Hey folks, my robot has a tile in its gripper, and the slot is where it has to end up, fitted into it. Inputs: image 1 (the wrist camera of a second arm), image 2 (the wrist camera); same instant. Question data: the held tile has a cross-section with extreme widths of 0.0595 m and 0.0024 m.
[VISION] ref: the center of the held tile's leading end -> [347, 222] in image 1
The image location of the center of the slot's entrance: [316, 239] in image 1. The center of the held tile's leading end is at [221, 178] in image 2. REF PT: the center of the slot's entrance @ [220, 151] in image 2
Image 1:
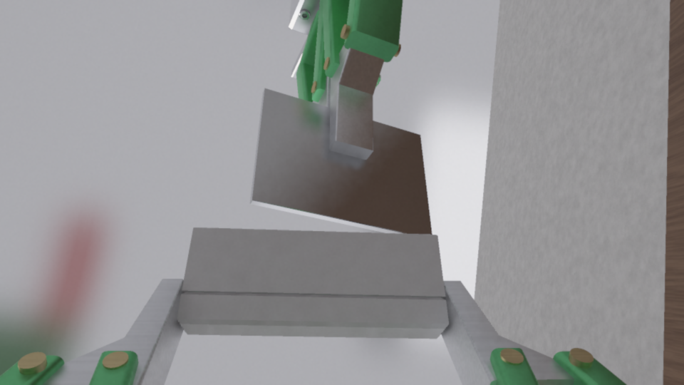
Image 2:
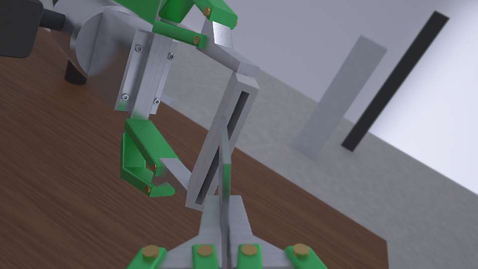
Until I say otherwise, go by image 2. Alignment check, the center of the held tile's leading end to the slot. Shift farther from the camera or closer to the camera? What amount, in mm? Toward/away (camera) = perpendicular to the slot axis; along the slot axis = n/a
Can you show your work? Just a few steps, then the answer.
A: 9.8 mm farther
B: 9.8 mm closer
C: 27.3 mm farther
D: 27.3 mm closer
Image 2: leading end at [221, 178], slot at [220, 151]
Image 1: leading end at [347, 222], slot at [316, 239]
Let g be the gap along the axis, d the offset away from image 2's camera, and s the offset to the right in image 2
s ≈ -0.3 mm
In image 2 it looks 12.1 mm out along the axis: 0.42 g + 0.91 d = 12.1
In image 1 it looks 5.1 mm out along the axis: 0.89 g - 0.19 d - 0.42 s = 5.1
Solving: g = 7.7 mm, d = 9.8 mm
=> B
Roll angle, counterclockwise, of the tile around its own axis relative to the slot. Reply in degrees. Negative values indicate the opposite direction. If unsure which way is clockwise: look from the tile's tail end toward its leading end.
20
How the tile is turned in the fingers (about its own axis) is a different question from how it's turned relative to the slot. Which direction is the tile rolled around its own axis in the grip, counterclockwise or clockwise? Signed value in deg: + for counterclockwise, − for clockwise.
0
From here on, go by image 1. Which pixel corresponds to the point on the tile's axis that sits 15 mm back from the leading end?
[346, 181]
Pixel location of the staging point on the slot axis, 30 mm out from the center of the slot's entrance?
[319, 155]
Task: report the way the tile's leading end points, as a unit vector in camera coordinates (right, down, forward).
[0.00, 0.84, -0.55]
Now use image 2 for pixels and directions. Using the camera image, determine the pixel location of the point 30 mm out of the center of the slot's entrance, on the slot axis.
[222, 184]
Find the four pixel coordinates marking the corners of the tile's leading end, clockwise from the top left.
[220, 116], [225, 116], [222, 232], [217, 232]
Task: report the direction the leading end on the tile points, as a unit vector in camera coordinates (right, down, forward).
[-0.07, -0.37, 0.92]
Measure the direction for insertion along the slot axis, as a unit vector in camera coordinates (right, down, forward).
[-0.07, -0.37, 0.92]
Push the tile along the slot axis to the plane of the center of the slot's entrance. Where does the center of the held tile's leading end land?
[220, 170]
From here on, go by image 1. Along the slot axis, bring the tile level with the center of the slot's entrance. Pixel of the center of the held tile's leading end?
[347, 245]
